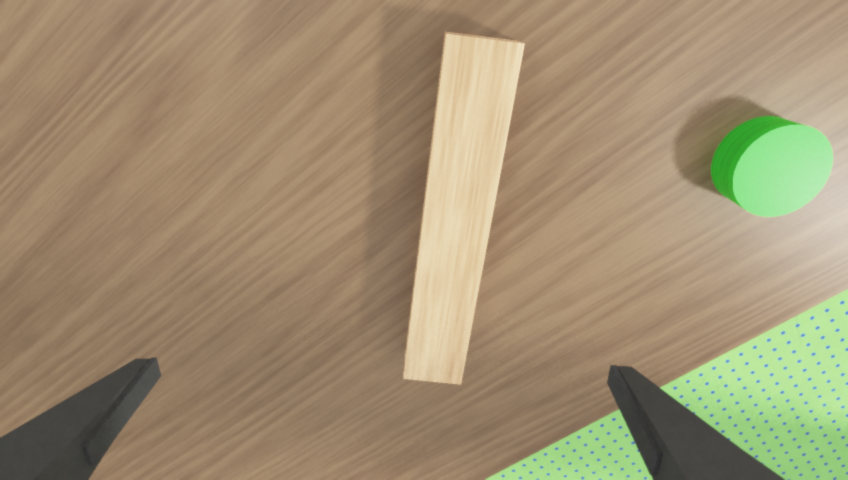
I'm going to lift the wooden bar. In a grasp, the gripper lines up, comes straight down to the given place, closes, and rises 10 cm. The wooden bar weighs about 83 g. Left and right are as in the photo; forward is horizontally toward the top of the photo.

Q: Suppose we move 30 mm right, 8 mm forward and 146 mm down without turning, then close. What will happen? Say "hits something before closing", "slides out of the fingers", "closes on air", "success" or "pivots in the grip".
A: success

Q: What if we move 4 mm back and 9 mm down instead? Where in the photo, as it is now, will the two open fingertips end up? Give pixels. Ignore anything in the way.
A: [181, 355] and [593, 362]

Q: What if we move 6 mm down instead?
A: [171, 350] and [600, 357]

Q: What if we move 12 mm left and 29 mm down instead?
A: [169, 298] and [532, 304]

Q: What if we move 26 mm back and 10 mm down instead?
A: [198, 420] and [582, 427]

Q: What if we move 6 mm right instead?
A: [185, 367] and [635, 374]

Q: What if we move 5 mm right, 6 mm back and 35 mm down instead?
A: [239, 308] and [585, 313]
